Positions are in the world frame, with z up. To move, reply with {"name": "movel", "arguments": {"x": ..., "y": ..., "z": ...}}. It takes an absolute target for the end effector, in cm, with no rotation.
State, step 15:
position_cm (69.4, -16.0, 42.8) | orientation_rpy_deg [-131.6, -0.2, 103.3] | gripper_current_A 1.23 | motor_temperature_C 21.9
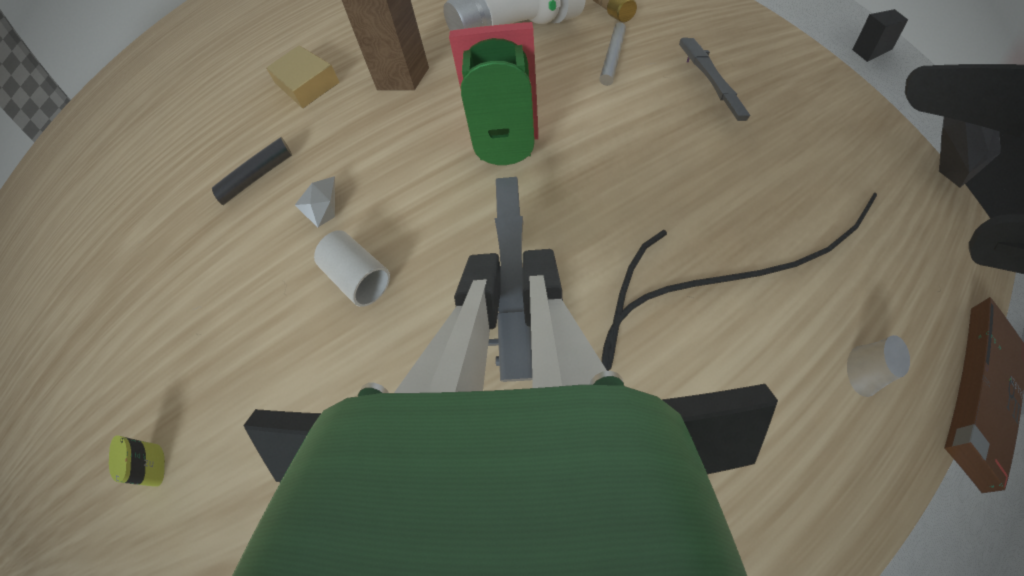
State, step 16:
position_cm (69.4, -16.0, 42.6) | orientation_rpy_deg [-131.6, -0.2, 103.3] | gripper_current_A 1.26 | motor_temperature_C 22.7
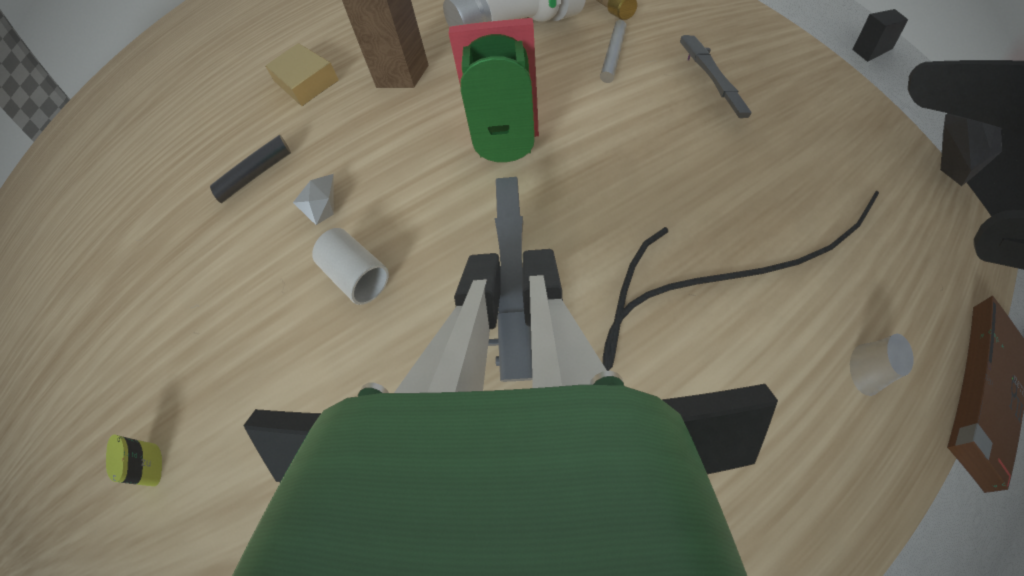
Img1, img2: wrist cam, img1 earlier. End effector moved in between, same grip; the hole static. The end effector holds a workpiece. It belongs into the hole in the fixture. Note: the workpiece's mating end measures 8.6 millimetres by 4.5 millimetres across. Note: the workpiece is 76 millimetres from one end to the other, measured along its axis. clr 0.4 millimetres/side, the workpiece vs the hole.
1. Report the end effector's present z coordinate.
42.6

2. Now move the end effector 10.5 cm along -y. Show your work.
Now at (69.4, -16.0, 42.6)
Move by (0.0, -10.5, 0.0)
x: 69.4 + 0.0 = 69.4
y: -16.0 - 10.5 = -26.5
z: 42.6 + 0.0 = 42.6
So: {"name": "movel", "arguments": {"x": 69.4, "y": -26.5, "z": 42.6}}

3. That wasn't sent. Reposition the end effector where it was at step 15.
{"name": "movel", "arguments": {"x": 69.4, "y": -16.0, "z": 42.8}}
